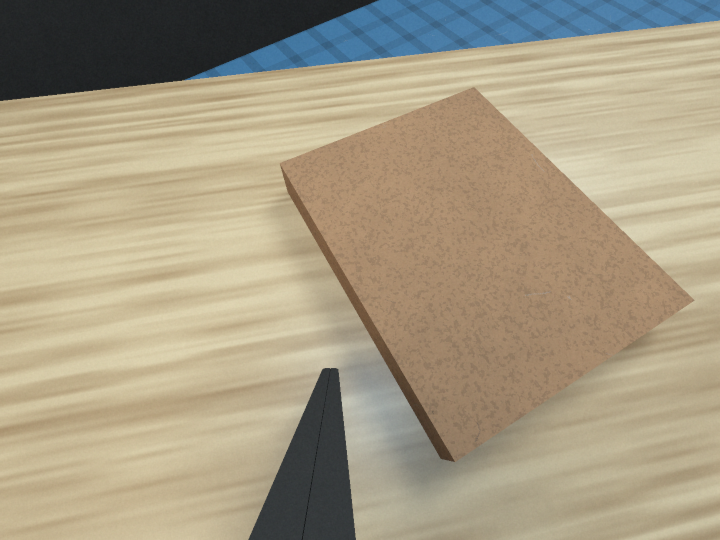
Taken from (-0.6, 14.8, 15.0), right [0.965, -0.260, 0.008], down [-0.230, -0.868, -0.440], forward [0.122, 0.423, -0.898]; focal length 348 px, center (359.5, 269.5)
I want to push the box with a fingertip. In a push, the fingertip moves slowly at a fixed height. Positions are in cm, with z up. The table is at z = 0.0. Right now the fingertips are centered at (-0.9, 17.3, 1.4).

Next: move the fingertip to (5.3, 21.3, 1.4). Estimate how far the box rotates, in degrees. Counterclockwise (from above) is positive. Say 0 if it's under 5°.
0

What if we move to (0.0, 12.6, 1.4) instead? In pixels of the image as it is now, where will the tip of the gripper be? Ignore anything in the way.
(391, 506)
